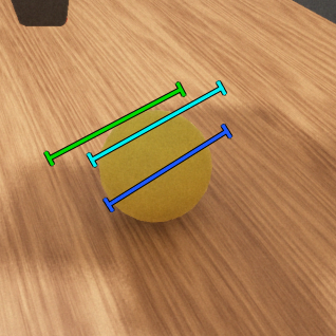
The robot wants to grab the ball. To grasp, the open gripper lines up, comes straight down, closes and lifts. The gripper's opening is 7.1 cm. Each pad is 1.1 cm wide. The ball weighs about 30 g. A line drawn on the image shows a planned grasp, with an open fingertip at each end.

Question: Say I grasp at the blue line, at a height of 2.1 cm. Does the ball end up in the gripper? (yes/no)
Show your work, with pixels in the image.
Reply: Open fingertips: [108, 204] and [226, 131]
Way in: clear.
The fingers overlap it by 2.5 cm from their tips.
Width at the pads: 4.5 cm
Once gripped, the pads press on it head-on.
Weight: about 30 g
Center of mass: [154, 166], 0.3 cm horizontally from the middle of where it's gripped
The pads can hold that.
Answer: yes
